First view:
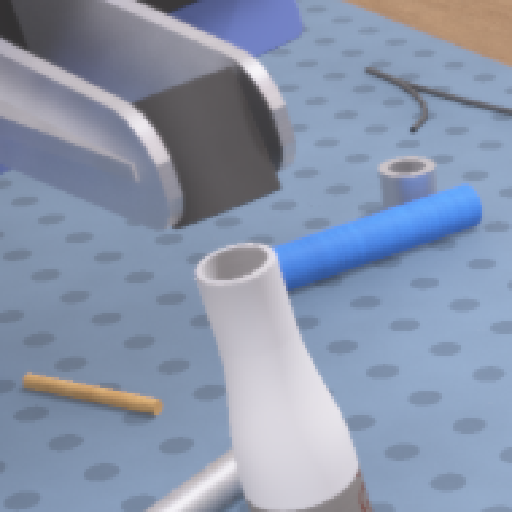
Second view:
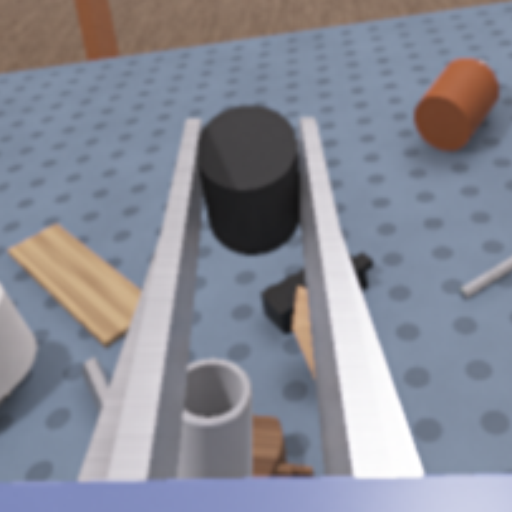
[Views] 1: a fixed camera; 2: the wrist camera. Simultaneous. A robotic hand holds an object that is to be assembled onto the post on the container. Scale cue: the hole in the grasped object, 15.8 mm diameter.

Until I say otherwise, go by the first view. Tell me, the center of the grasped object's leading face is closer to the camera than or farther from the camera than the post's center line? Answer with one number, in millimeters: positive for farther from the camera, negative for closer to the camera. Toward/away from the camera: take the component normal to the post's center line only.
-22.2

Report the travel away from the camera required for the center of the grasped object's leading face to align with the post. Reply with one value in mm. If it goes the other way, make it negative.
22.2

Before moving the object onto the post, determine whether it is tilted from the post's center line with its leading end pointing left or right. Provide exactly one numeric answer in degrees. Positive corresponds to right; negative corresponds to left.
5.9

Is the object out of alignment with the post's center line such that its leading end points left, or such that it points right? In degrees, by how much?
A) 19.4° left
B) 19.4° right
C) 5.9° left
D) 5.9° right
D

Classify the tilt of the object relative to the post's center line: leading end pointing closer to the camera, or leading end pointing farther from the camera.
closer

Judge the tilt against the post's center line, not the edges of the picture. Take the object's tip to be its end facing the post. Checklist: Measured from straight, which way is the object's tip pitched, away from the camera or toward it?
The tip is pitched 23.9° toward the camera.
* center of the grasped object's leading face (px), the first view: [228, 209]
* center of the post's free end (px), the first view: [234, 263]
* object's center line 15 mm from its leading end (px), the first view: [190, 120]
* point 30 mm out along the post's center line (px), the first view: [186, 108]
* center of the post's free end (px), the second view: [210, 389]
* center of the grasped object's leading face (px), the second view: [254, 212]
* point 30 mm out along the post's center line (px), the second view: [208, 233]
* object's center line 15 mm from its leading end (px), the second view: [248, 164]
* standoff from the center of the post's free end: 20.8 mm
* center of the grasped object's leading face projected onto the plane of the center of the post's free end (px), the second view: [254, 306]
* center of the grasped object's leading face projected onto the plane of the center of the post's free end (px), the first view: [262, 318]
